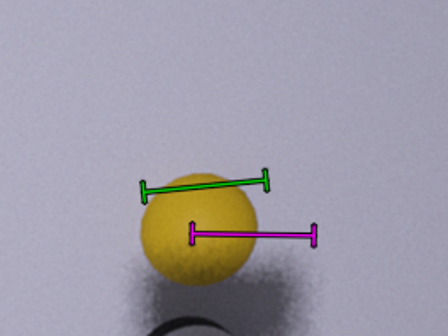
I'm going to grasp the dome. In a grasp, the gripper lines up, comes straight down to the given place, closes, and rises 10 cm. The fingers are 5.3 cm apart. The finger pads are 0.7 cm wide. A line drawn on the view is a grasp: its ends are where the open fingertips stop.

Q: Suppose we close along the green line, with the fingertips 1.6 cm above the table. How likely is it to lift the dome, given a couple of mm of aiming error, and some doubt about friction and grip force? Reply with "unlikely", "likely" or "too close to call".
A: unlikely
